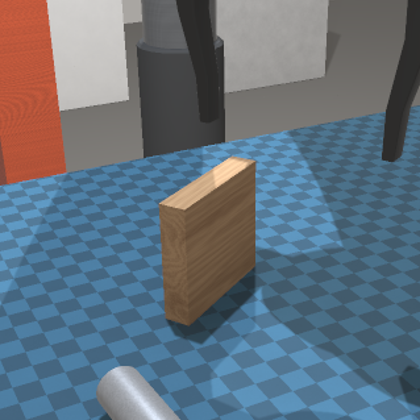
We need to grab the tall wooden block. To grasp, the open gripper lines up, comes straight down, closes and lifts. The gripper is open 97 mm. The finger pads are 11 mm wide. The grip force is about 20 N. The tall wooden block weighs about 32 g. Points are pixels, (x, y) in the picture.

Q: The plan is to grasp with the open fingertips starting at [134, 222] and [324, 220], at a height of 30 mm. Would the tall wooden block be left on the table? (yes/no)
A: no
